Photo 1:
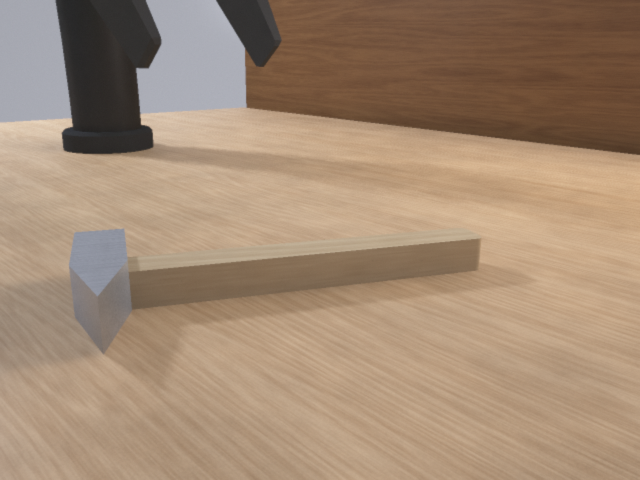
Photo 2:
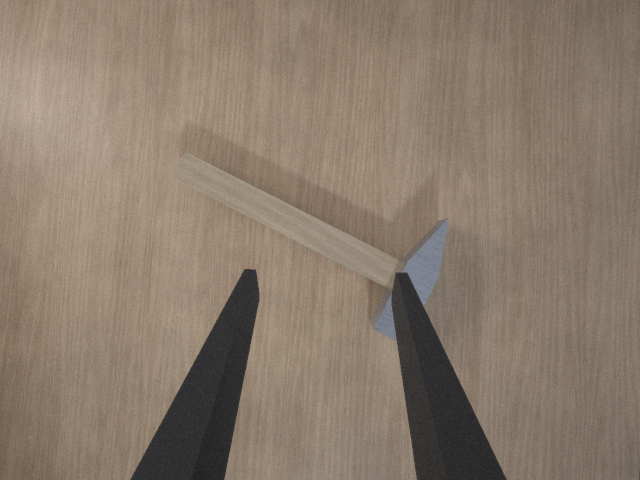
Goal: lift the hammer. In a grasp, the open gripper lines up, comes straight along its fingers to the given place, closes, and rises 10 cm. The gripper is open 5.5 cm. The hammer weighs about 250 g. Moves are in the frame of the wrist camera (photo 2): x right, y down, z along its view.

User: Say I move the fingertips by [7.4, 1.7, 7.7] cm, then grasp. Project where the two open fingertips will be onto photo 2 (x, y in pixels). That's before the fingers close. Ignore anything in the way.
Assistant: [397, 295] and [486, 297]

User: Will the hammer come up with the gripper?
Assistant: No.
